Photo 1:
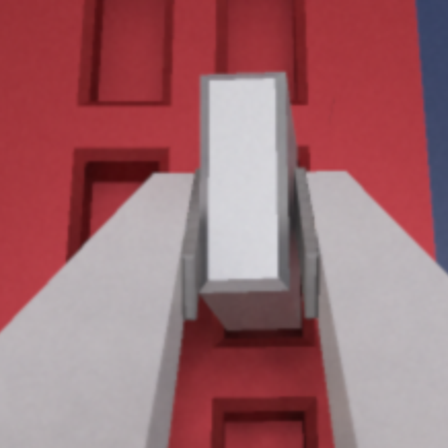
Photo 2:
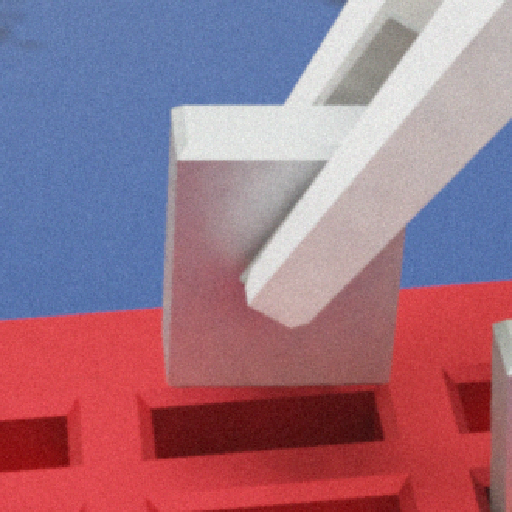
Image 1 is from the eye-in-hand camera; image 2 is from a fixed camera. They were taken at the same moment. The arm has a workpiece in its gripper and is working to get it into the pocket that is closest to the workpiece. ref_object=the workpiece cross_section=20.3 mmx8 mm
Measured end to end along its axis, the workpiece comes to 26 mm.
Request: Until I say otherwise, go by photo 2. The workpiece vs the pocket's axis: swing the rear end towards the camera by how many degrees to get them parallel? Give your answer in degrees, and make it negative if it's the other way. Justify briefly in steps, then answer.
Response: If it were straight, the workpiece would be seen about 56° from end-on
It's seen about 52° from end-on
Its rear end leans 56 - 52 = 4° closer to the camera, so its leading end points farther from the camera
Answer: -4

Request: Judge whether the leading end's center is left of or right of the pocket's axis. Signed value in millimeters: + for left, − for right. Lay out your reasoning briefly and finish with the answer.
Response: Leading end at (274, 365), pocket at (266, 414)
Gap along the axis ≈ 5.4 mm
Pushed straight in, it lands at (276, 413)
Its miss has a component of 9.7 px right
Scale that way ≈ 10.75 px/mm
Offset = 9.7 / 10.75 = 0.9 mm
Answer: -0.9

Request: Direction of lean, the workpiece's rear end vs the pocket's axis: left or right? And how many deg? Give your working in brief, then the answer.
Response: Leading end at (274, 365)
20 mm back along its center line: (287, 185)
If it were straight, that would be at (266, 176)
The difference has a component of 20.1 px right
At about 11.4 px/mm, that's 20.1 / 11.4 = 1.8 mm
Its rear end leans asin(1.8 / 20) = 5° that way, so its leading end points left
Answer: Right, 5°

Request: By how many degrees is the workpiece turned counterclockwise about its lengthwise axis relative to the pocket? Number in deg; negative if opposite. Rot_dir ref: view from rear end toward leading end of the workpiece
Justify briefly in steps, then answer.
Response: Across its leading end, its midline runs from (174, 367) to (372, 364)
Matched to the pocket, that would run from (174, 367) to (372, 364)
So it's rolled about 0°
Answer: 0
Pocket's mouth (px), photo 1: (262, 242)
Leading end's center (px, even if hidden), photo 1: (263, 236)
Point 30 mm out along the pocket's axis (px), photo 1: (265, 149)
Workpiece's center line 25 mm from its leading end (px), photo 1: (243, 179)
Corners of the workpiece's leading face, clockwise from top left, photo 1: (236, 157), (289, 156), (292, 320), (236, 322)
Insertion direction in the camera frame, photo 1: [-0.03, 0.45, 0.89]
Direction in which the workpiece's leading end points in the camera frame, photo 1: [0.05, 0.38, 0.93]
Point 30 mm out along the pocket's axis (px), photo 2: (254, 131)
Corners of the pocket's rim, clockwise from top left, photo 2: (149, 397), (373, 378), (385, 432), (155, 451)
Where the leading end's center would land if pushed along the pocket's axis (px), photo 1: (263, 250)

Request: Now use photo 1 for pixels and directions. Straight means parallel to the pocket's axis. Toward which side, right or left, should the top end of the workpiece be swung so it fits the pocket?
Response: right

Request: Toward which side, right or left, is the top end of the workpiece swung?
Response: left
